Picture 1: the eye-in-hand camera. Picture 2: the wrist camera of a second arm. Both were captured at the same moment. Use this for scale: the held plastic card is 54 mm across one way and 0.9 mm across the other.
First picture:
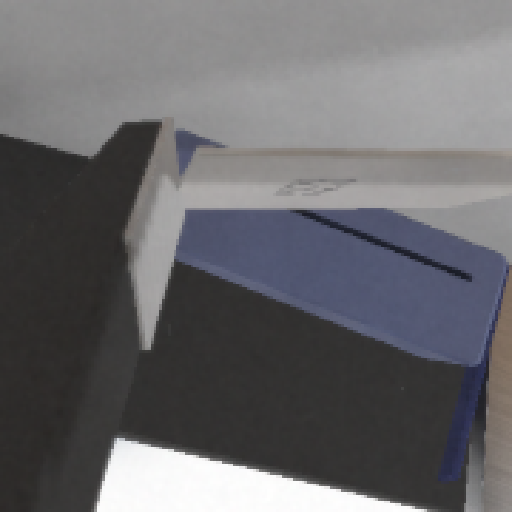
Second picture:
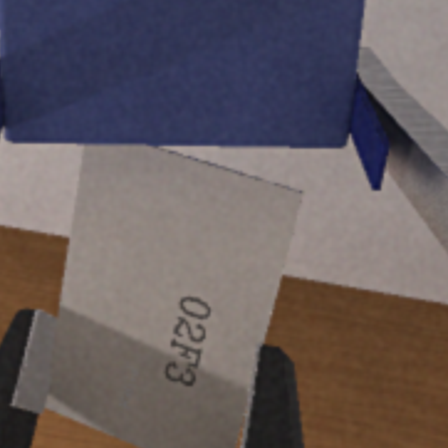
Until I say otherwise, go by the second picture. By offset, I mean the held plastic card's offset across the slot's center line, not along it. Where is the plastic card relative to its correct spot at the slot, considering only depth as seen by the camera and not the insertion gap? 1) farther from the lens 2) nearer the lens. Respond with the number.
1

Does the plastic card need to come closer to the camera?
Yes.

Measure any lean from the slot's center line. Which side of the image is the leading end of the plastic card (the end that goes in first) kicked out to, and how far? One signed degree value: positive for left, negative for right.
-8°

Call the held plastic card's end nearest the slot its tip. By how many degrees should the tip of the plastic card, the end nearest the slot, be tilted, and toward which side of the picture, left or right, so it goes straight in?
8° to the left

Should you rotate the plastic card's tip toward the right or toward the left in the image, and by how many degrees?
Toward the left, 8°

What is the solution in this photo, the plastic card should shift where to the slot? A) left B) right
A

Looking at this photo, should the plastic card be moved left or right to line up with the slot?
It should be moved left.

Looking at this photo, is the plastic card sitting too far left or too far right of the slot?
It's sitting too far right.
